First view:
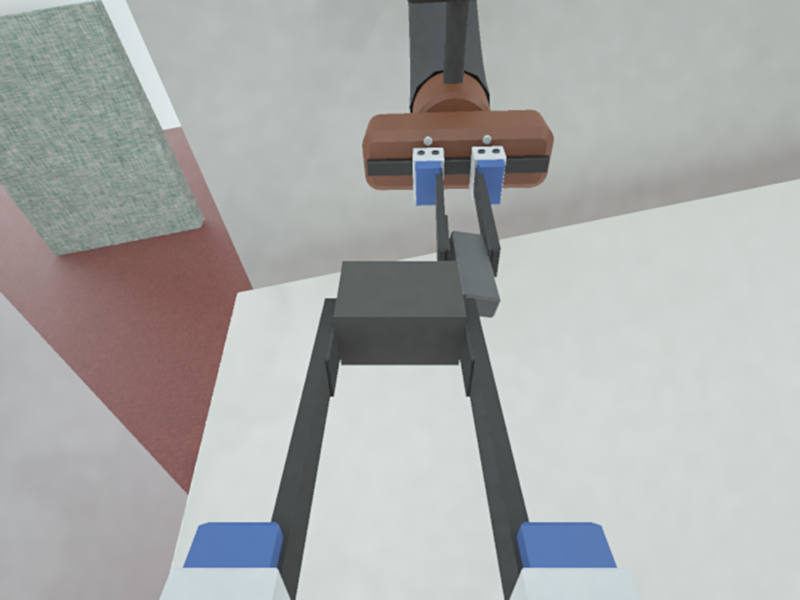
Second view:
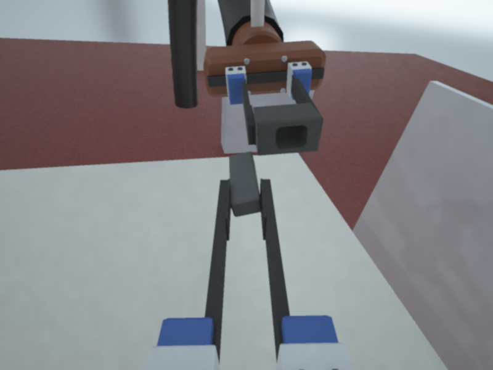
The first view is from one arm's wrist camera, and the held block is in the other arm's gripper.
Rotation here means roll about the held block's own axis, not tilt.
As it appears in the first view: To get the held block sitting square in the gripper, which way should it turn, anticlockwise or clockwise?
Anticlockwise
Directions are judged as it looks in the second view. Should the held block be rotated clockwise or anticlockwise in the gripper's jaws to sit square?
Clockwise
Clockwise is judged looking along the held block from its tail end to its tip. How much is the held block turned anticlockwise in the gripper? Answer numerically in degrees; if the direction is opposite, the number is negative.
12
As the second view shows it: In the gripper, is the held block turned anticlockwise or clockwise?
Anticlockwise
